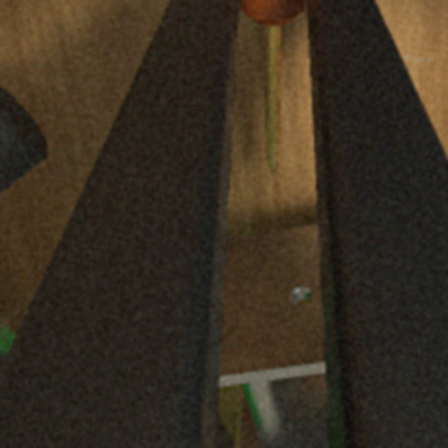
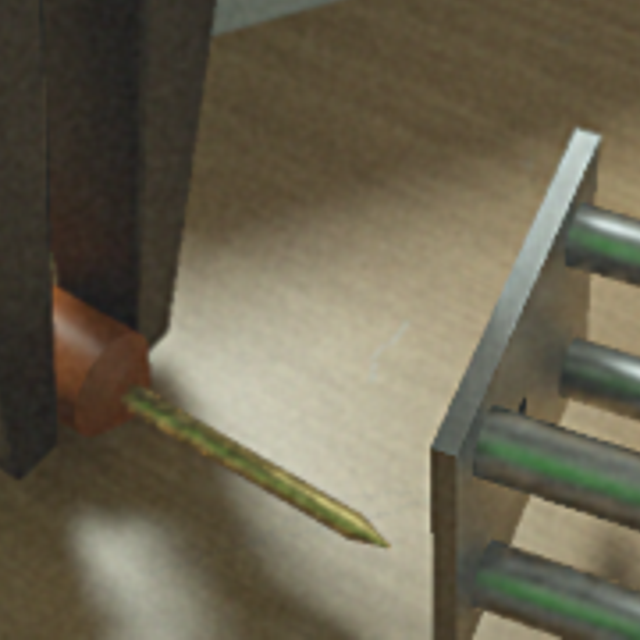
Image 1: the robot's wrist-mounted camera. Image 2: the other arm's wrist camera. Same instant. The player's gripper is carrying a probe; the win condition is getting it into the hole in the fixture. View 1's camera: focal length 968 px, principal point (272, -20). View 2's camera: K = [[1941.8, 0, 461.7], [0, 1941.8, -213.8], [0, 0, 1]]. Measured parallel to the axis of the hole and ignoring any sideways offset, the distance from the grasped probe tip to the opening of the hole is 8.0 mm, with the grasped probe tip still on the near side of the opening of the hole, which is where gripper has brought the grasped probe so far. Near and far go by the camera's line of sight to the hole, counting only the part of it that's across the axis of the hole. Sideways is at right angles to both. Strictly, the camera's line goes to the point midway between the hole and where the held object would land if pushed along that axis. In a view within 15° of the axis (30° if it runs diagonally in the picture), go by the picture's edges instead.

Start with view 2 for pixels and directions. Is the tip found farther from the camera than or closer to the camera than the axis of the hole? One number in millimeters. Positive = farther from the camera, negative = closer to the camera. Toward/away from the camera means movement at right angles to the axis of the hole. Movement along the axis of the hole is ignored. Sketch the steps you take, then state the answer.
View 2: tip at (389, 546), hole at (497, 406)
View 1: tip at (272, 174), hole at (300, 295)
Let g be the gap along the axis, d the offset away from view 2's camera, and s the offset downward in view 2
s ≈ 12.4 mm
In view 2 it looks 5.2 mm out along the axis: 0.98 g - 0.2 d + 0.01 s = 5.2
In view 1 it looks 0.9 mm across the axis (right is positive): 0.7 d - 0.72 s = 0.9
Solving: g = 8.0 mm, d = 14.0 mm
Final answer: 14.0

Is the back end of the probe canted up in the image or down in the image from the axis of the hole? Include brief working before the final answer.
Tip at (389, 546)
30 mm back along its center line: (113, 385)
If it were straight, that would be at (66, 433)
The difference has a component of 58.8 px up in the image
At about 12.22 px/mm, that's 58.8 / 12.22 = 4.8 mm
Its back end leans asin(4.8 / 30) = 9° that way, so its tip points down in the image
Final answer: up

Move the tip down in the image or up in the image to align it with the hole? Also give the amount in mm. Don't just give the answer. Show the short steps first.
Tip at (389, 546), hole at (497, 406)
Gap along the axis ≈ 8.0 mm
Pushed straight in, it lands at (482, 579)
Its miss has a component of 169.2 px down in the image
Scale that way ≈ 13.6 px/mm
Offset = 169.2 / 13.6 = 12.4 mm
Final answer: 12.4 mm up

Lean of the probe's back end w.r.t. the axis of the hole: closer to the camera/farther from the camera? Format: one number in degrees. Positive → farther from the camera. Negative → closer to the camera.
9
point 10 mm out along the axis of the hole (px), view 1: (286, 244)
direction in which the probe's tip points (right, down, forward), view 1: [0.00, 0.91, 0.42]
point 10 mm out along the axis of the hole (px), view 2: (375, 366)
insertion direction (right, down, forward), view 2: [0.93, 0.21, -0.29]
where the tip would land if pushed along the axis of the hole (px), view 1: (283, 213)
